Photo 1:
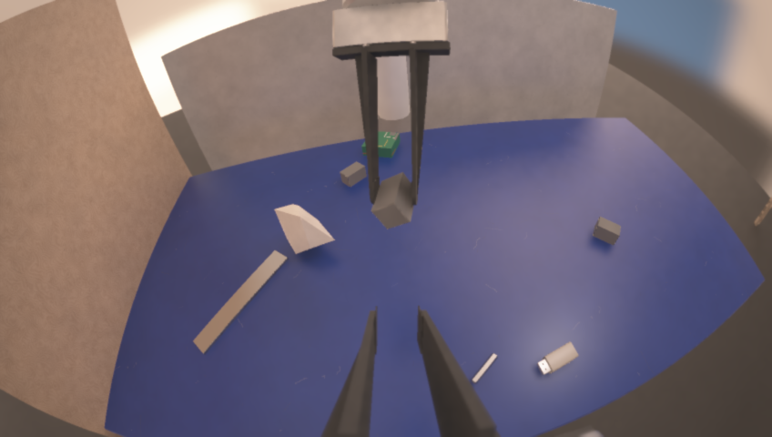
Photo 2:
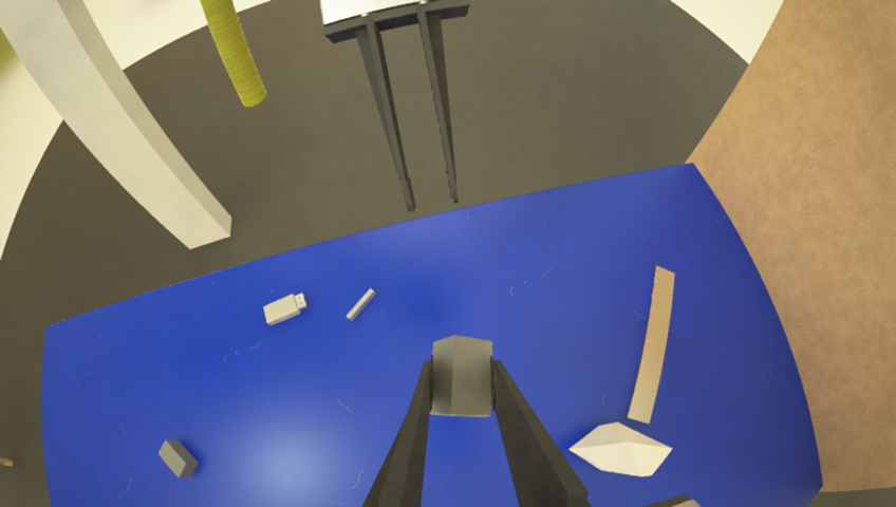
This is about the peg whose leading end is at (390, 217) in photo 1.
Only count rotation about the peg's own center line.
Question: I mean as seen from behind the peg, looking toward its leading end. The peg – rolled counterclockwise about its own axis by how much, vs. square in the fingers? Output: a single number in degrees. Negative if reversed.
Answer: -29
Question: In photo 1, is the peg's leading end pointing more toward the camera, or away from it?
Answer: Toward
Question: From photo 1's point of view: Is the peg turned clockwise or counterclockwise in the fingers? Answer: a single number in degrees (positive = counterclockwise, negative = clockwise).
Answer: 29
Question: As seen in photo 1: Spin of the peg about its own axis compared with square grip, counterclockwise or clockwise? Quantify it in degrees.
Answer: Counterclockwise, 29°
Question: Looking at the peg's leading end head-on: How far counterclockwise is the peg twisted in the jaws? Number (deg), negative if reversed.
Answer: 29
